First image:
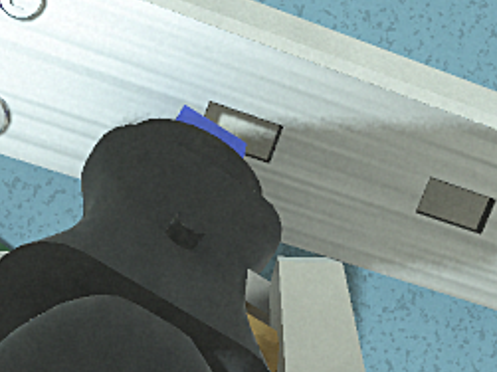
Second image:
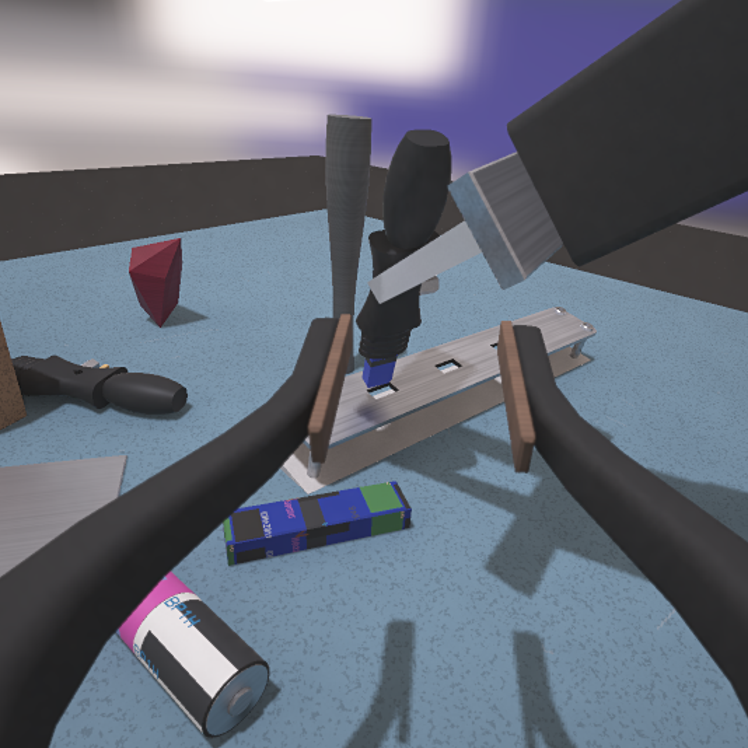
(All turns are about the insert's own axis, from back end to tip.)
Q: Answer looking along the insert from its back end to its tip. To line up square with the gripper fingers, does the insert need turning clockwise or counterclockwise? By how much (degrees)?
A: counterclockwise, 29.2 degrees

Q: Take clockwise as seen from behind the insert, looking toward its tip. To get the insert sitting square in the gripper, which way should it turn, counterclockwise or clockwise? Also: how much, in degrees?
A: counterclockwise, 29.2 degrees

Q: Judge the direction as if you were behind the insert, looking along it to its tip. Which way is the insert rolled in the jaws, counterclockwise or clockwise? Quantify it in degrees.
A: clockwise, 29.2 degrees

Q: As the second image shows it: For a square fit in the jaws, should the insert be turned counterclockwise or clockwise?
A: counterclockwise
